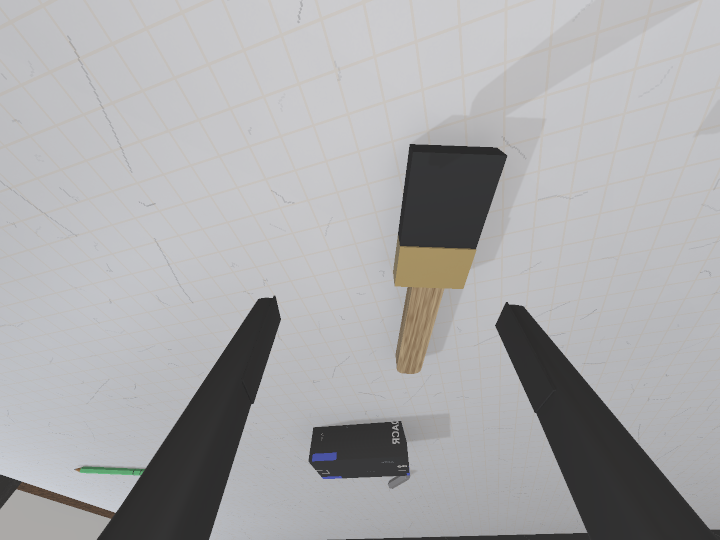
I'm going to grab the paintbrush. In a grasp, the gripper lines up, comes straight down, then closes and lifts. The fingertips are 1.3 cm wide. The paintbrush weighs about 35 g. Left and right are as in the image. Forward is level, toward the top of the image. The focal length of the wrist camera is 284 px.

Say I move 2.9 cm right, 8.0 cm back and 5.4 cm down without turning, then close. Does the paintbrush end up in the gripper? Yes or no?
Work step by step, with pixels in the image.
Open fingertips: (359, 334) and (478, 338)
Their height above the table: 0.4 cm
Way in: clear.
The fingers overlap it by 0.8 cm from their tips.
Width at the pads: 1.8 cm
Once gripped, the pads press on it head-on.
Weight: about 35 g
Center of mass: (428, 274), 5.6 cm horizontally from the middle of where it's gripped
The pads can hold that.
Answer: Yes

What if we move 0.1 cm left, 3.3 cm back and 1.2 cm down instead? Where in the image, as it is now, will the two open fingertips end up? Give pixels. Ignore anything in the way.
(295, 338) and (467, 343)

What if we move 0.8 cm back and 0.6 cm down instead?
(285, 311) and (488, 317)
